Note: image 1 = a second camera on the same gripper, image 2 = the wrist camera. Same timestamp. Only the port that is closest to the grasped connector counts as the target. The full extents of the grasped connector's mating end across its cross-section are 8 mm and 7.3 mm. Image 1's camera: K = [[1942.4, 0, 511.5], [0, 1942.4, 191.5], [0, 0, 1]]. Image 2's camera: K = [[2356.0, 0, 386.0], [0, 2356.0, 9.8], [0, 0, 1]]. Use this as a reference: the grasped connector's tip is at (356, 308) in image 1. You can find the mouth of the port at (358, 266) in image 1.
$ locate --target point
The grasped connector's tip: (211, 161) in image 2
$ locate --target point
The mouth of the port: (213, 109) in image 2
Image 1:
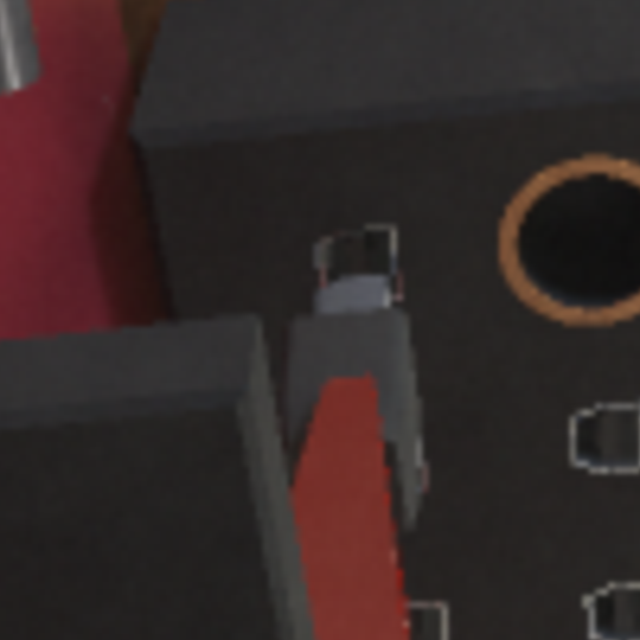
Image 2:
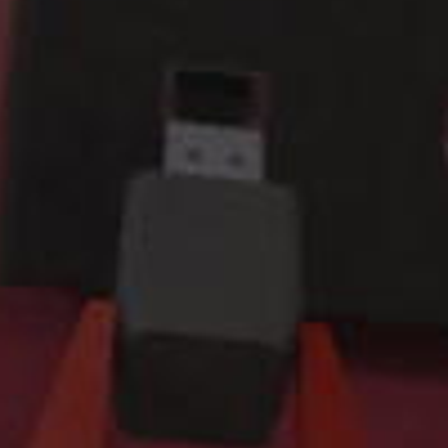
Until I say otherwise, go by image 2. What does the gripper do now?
It's lined up and straight, so guide it straight in.
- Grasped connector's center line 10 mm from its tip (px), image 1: (354, 358)
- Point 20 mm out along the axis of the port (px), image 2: (209, 228)
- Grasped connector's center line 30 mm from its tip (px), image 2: (202, 363)
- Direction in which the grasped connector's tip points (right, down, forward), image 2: [-0.04, -0.45, 0.89]
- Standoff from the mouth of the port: 9 mm
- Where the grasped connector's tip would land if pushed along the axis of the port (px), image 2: (213, 109)
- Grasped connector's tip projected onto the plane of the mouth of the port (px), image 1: (358, 266)
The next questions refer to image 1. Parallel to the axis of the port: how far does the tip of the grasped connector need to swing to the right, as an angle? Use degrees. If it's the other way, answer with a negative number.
0
